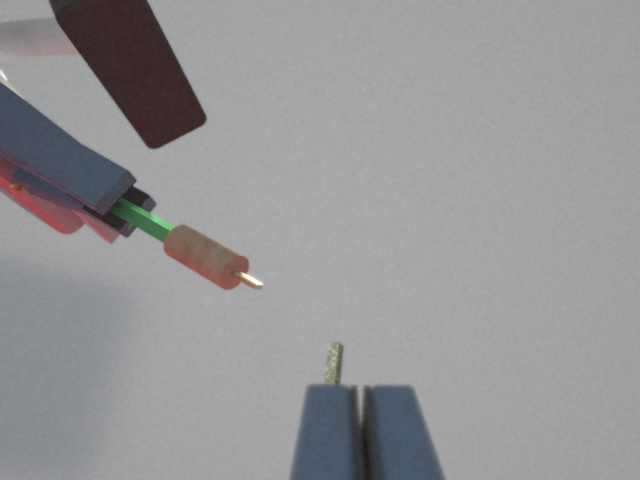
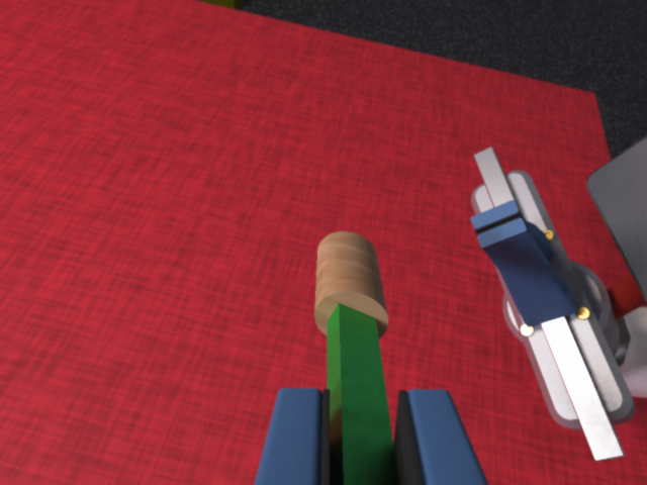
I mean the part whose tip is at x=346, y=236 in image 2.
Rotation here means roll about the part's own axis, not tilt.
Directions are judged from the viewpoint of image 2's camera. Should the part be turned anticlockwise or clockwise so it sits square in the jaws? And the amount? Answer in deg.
26.1 degrees anticlockwise
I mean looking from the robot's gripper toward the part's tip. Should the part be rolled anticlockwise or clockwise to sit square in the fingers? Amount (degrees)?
26.1 degrees anticlockwise
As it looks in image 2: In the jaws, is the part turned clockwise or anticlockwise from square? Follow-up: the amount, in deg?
26.1 degrees clockwise
